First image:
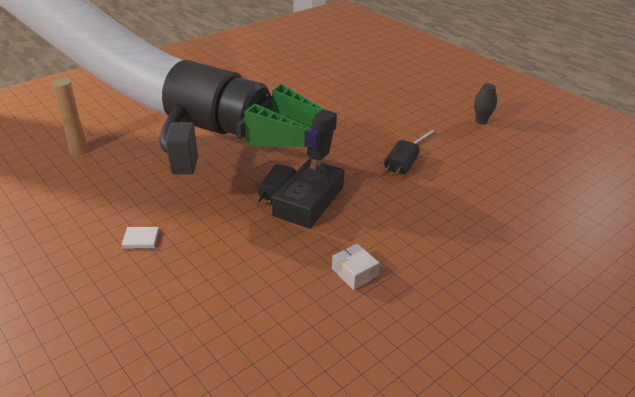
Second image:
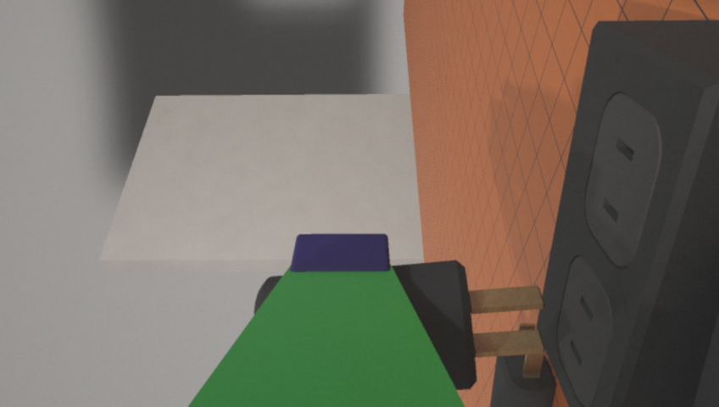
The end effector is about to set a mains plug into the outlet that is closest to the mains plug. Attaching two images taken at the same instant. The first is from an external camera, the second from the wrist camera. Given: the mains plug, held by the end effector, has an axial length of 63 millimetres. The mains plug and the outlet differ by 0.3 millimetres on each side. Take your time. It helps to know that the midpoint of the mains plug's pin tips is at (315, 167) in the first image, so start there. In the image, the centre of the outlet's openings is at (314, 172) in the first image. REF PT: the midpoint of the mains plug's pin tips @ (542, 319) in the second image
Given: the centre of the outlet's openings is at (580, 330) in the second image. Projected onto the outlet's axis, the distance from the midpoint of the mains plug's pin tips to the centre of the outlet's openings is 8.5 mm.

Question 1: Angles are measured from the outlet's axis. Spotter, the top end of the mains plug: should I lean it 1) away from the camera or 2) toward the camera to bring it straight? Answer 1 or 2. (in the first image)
2

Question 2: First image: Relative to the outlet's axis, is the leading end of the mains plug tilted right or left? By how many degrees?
8° left

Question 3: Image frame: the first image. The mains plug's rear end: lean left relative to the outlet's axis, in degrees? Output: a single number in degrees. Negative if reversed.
-8

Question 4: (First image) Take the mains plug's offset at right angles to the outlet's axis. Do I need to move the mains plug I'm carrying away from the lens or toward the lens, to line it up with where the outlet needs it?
I need to move it away from the lens.
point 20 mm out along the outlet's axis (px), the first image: (315, 156)
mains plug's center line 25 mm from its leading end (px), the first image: (319, 146)
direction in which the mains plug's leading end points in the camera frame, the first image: [-0.17, 0.84, 0.51]
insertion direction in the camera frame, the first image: [-0.03, 0.79, 0.61]
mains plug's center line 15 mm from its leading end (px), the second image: (473, 324)
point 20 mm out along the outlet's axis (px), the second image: (490, 331)
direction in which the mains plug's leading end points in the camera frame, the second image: [0.98, -0.11, -0.15]
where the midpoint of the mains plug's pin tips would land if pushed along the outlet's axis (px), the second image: (580, 319)
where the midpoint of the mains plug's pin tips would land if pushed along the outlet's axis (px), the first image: (315, 173)

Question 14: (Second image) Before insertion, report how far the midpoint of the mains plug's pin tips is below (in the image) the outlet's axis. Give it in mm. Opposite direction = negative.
-2.5

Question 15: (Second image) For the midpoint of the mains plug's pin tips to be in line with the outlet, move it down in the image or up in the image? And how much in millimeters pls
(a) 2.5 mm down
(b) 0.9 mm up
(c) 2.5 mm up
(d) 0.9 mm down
a
